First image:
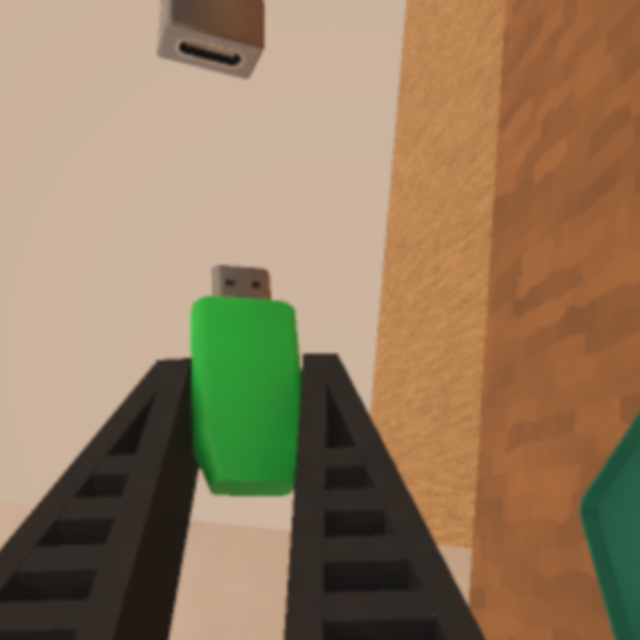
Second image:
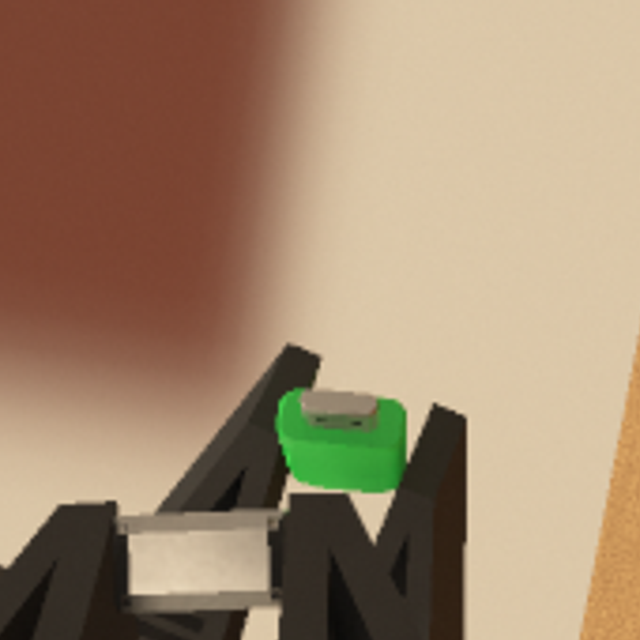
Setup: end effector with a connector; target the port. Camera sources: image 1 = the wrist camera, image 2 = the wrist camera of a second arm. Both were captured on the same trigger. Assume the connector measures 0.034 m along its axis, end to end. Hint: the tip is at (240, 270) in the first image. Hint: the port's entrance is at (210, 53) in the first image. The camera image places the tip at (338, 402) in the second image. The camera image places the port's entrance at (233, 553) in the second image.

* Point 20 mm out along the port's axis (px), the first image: (205, 179)
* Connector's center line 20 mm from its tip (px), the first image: (247, 391)
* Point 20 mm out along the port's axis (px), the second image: (253, 548)
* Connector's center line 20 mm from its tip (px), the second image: (345, 448)
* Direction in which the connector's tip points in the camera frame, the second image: [-0.07, -0.22, -0.97]
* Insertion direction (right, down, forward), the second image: [-0.06, -0.02, -1.00]
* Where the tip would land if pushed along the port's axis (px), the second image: (329, 382)
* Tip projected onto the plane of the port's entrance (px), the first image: (243, 132)
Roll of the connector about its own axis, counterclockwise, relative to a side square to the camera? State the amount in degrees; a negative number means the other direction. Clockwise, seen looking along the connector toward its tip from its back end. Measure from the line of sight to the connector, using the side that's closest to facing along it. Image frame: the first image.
-11
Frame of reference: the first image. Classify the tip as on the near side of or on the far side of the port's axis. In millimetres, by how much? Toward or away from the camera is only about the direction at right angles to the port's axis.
16.8 mm to the far side
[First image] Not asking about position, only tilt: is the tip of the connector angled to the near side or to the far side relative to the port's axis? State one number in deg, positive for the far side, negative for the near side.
11
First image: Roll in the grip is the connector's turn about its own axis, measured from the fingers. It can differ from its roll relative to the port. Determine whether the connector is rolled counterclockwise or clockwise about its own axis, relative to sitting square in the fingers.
Clockwise
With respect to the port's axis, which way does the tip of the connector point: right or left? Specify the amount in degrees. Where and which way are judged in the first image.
3° left
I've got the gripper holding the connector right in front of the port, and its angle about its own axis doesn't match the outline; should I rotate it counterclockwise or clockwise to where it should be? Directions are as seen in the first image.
Rotate it 8° clockwise.
